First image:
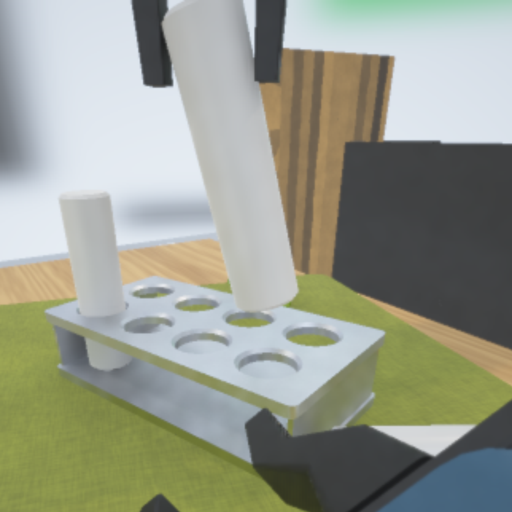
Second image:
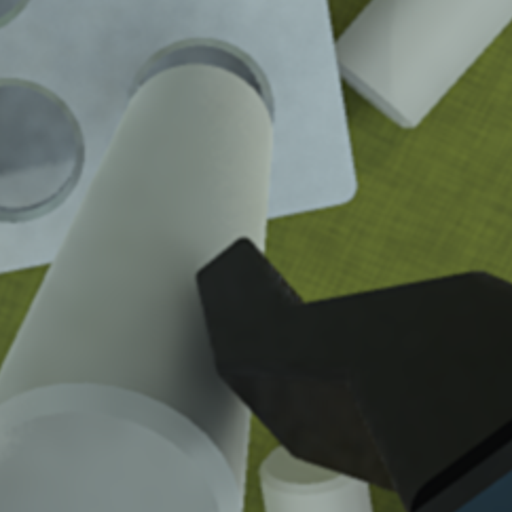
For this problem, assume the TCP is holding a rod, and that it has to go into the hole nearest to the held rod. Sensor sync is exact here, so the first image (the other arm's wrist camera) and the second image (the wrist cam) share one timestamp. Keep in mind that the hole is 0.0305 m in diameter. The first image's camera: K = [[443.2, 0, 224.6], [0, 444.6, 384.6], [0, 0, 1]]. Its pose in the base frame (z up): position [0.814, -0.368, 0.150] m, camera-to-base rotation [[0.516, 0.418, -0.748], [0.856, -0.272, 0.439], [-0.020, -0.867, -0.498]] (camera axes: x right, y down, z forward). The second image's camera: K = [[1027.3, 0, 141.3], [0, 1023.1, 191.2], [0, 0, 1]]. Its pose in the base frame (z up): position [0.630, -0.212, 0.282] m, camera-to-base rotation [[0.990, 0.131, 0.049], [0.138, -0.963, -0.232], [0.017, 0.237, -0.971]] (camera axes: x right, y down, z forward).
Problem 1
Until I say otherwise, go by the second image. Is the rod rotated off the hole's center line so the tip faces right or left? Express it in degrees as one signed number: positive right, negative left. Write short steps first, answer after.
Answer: Tip at (197, 133)
50 mm back along its center line: (167, 244)
If it were straight, that would be at (220, 192)
The difference has a component of 51.9 px left
At about 6.44 px/mm, that's 51.9 / 6.44 = 8.1 mm
Its back end leans asin(8.1 / 50) = 9° that way, so its tip points right
=> +9
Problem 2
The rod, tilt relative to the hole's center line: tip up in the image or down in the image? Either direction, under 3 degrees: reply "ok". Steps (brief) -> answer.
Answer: Tip at (197, 133)
50 mm back along its center line: (167, 244)
If it were straight, that would be at (220, 192)
The difference has a component of 54.6 px down in the image
At about 6.2 px/mm, that's 54.6 / 6.2 = 8.8 mm
Its back end leans asin(8.8 / 50) = 10° that way, so its tip points up in the image
=> Up
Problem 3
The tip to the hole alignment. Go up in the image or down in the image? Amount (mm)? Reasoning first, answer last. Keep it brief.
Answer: Tip at (197, 133), hole at (199, 112)
Gap along the axis ≈ 31.3 mm
Pushed straight in, it lands at (188, 108)
Its miss has a component of 3.7 px up in the image
Scale that way ≈ 4.28 px/mm
Offset = 3.7 / 4.28 = 0.9 mm
=> Down, 0.9 mm
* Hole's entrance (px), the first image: (268, 362)
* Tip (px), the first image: (267, 300)
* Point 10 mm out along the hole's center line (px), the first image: (268, 344)
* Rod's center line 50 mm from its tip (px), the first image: (242, 189)
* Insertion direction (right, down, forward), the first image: [0.02, 0.87, 0.50]
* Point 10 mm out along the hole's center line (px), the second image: (203, 119)
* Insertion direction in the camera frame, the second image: [-0.02, -0.24, 0.97]
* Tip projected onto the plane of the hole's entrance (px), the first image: (265, 360)
